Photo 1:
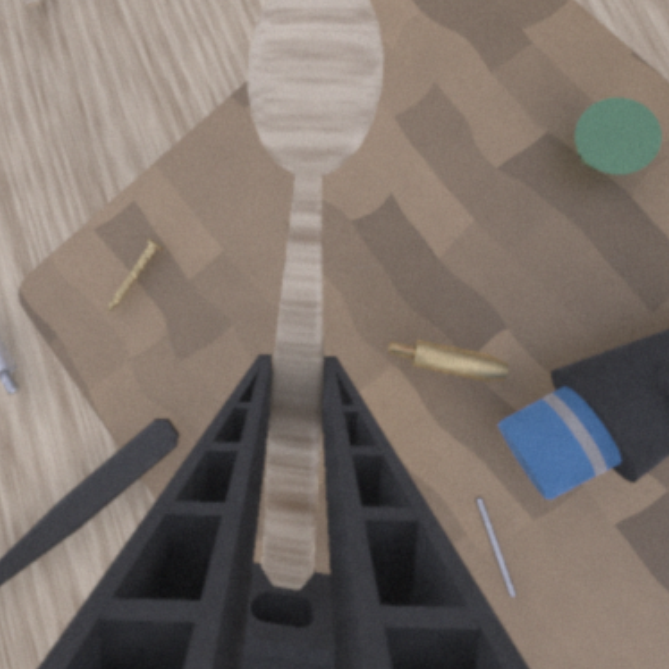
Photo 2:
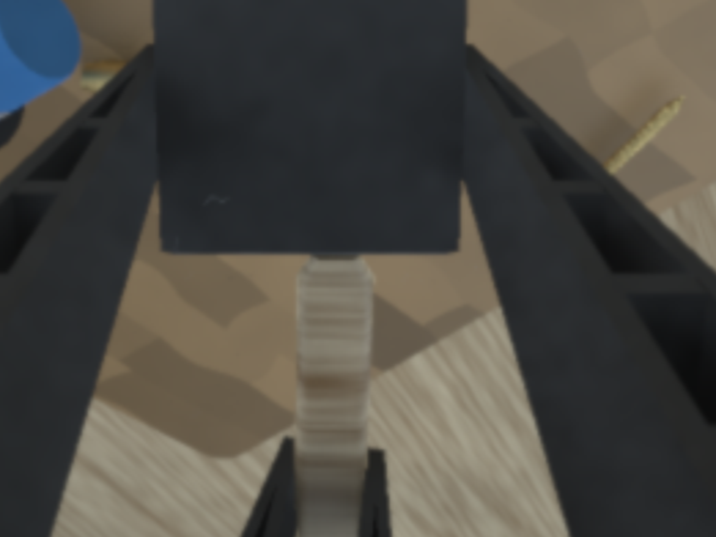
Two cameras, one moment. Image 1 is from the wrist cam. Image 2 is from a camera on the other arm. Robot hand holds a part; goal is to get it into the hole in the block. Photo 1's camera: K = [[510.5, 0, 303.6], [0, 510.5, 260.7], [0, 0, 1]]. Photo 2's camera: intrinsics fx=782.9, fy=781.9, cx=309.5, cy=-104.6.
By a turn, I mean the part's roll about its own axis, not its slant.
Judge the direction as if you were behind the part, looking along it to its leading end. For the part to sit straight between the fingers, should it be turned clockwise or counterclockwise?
counterclockwise

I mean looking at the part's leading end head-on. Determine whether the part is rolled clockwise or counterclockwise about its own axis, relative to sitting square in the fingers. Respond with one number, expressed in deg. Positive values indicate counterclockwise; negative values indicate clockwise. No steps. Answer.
9

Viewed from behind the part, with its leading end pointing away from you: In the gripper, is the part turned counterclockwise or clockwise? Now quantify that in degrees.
9° clockwise
